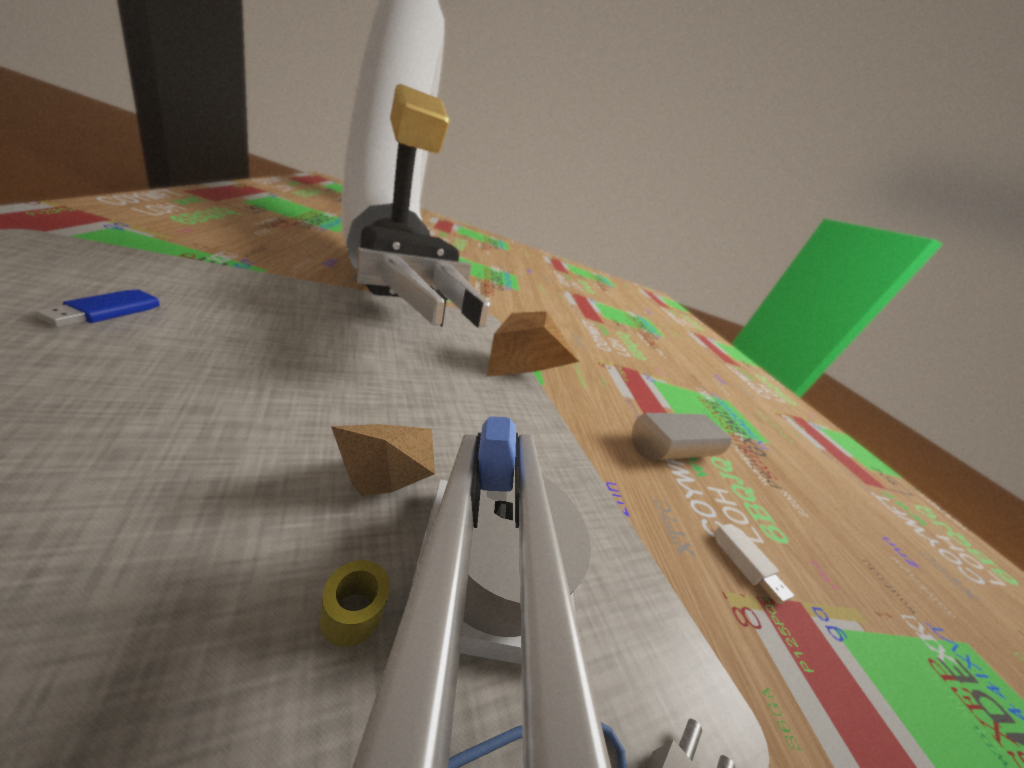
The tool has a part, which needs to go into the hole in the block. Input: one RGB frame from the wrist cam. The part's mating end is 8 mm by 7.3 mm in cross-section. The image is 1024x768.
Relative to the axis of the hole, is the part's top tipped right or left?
left
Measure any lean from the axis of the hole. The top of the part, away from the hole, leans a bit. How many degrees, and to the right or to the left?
12° to the left
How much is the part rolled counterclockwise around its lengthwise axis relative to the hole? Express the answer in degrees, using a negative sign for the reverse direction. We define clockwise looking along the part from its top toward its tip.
2
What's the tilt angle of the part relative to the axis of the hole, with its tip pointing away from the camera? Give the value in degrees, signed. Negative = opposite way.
16
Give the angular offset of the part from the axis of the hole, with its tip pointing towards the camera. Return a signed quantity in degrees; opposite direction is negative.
-16
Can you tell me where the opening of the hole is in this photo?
(503, 509)
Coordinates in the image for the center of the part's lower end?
(497, 490)
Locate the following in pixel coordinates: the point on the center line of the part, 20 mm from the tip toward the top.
(497, 460)
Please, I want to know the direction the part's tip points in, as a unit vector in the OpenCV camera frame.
[-0.04, 0.73, 0.68]
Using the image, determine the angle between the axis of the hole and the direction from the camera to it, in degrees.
42
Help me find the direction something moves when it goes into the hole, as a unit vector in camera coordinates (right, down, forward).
[-0.33, 0.80, 0.50]
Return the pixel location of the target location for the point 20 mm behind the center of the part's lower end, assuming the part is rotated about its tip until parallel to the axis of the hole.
(514, 453)
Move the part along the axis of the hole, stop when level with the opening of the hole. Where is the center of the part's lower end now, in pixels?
(490, 505)
